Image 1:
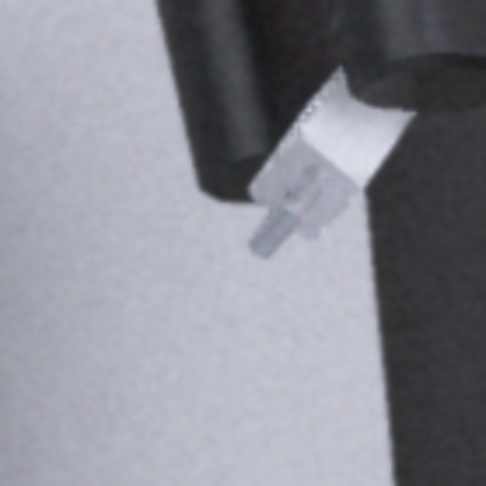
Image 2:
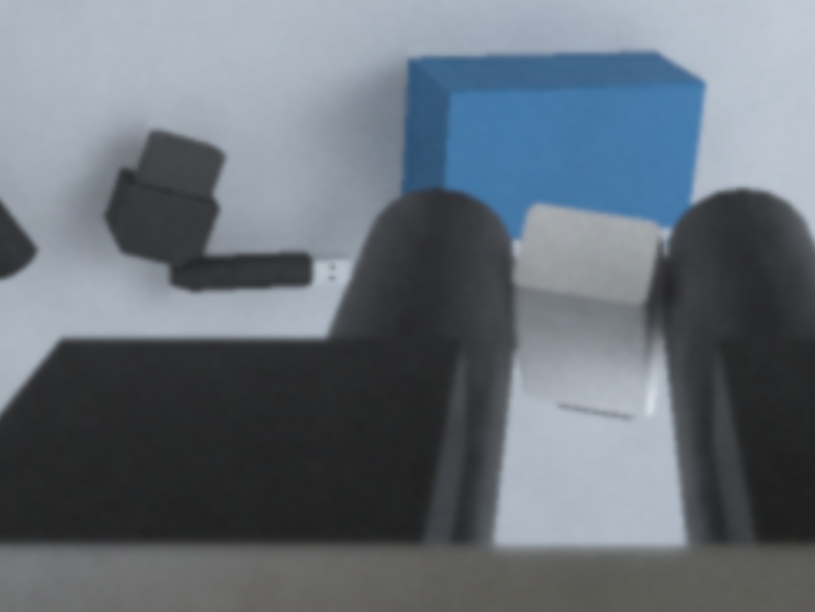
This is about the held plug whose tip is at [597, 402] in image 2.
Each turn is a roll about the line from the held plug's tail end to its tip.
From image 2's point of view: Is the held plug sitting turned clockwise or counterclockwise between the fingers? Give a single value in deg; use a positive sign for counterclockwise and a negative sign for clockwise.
-11
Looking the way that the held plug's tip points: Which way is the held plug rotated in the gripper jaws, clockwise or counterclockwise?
Clockwise
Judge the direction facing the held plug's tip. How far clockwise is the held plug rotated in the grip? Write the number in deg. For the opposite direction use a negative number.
-11
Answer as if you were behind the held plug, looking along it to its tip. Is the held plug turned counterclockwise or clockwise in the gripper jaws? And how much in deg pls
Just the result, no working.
Clockwise, 11 degrees
